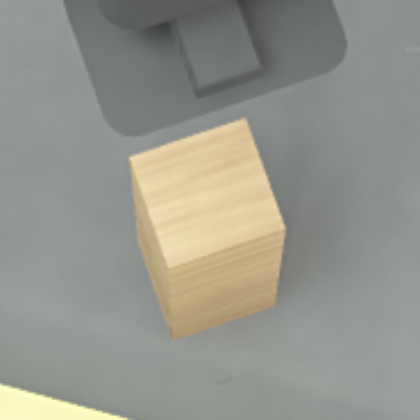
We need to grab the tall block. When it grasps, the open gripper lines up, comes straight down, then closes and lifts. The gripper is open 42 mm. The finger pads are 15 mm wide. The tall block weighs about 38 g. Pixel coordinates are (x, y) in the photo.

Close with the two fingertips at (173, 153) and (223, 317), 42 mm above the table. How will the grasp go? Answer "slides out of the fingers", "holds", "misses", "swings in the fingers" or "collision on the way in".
holds
